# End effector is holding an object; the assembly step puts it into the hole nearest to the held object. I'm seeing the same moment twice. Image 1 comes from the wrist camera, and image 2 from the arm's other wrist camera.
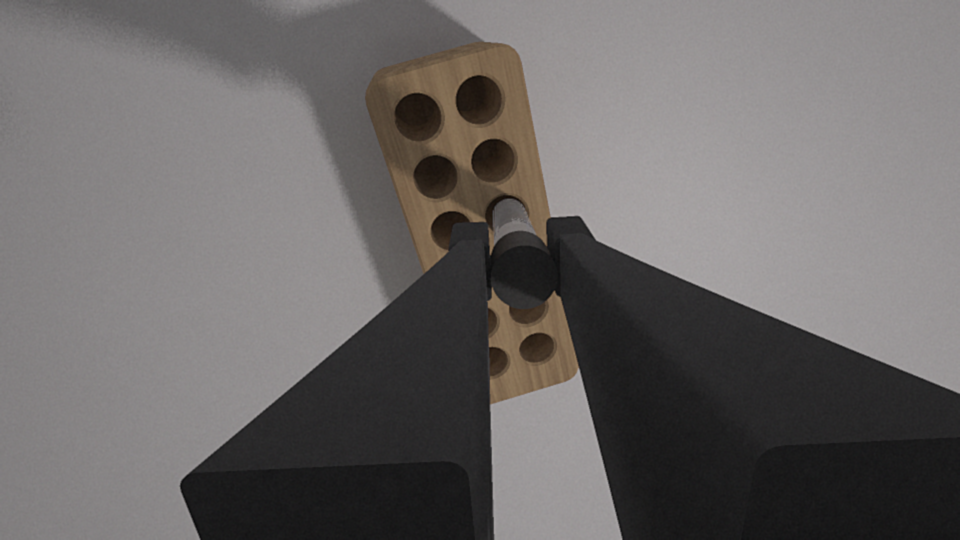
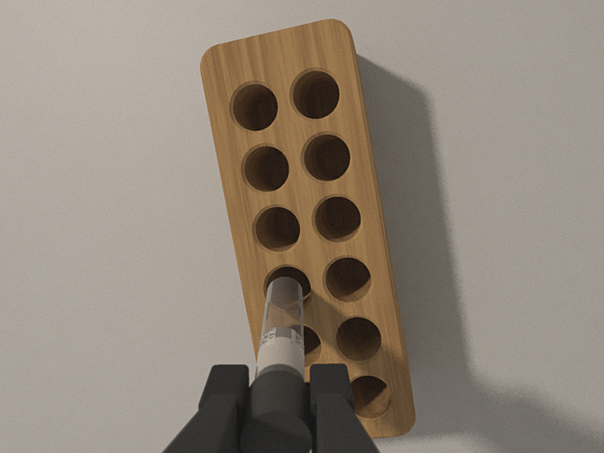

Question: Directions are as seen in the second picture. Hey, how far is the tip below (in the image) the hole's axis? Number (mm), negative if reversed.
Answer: 0.7

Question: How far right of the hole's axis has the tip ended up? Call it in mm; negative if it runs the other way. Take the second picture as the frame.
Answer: -0.9

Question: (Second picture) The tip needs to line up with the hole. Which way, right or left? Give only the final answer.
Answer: right

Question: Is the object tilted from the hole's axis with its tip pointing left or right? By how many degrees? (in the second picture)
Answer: 9° left

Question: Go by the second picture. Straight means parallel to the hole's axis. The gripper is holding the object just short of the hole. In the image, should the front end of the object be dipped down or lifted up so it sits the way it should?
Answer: down

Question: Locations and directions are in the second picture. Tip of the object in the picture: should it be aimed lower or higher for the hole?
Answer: lower
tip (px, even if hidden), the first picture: [509, 215]
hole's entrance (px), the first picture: [506, 216]
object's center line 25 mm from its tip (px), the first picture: [512, 229]
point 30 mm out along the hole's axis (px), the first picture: [525, 247]
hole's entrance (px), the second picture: [288, 289]
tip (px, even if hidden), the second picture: [284, 292]
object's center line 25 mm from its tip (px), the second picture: [282, 326]
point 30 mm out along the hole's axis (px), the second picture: [269, 314]
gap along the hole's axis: 1.4 mm
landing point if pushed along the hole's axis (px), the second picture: [285, 291]
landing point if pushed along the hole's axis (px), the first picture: [508, 213]

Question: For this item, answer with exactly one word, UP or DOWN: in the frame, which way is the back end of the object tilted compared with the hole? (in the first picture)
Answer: UP
